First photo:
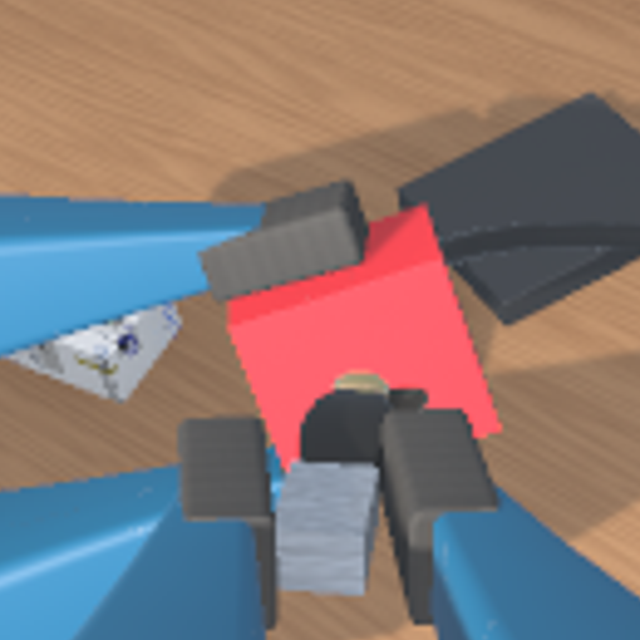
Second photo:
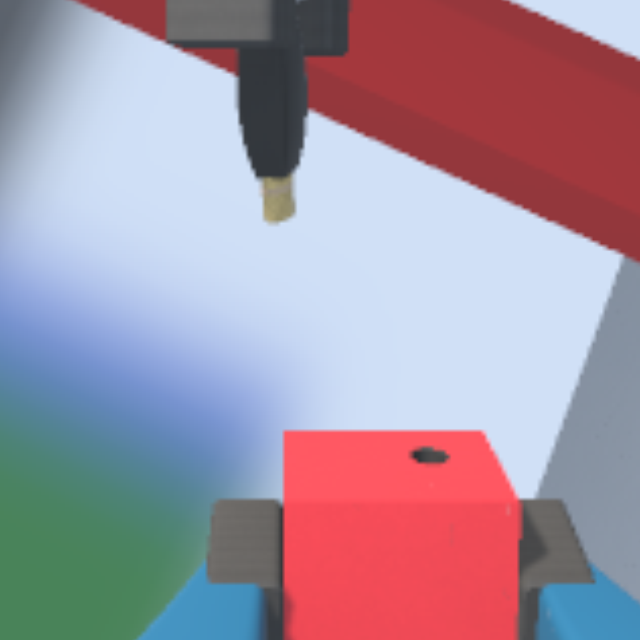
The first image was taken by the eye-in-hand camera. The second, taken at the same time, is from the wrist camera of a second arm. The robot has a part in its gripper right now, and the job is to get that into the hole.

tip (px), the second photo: [279, 216]
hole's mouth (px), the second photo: [429, 455]
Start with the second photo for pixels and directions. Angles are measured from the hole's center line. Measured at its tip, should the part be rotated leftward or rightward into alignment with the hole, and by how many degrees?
Leftward, 2°
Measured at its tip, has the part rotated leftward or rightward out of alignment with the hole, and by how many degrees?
Rightward, 2°
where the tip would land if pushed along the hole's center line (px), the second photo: [279, 458]
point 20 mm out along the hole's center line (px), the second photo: [432, 281]
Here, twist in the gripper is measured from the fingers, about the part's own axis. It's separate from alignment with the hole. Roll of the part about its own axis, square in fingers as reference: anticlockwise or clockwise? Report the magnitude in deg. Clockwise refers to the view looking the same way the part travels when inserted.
0 degrees
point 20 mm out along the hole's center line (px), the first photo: [416, 482]
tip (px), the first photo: [361, 384]
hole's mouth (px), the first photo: [400, 403]
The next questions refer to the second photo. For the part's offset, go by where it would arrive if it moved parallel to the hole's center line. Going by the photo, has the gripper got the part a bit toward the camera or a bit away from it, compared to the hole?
A bit toward the camera, 2.1 mm.
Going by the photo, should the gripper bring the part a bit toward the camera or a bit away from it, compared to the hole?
A bit away from the camera, 2.1 mm.
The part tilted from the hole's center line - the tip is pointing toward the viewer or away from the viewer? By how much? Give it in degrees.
10 degrees away
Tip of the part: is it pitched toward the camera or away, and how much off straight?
Away, 10°
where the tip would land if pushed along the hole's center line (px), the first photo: [347, 285]
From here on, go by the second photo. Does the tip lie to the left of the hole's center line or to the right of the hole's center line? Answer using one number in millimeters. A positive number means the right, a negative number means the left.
-16.8
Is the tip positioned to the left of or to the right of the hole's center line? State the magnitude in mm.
16.8 mm left
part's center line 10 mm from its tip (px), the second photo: [274, 126]
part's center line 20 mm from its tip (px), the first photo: [338, 475]
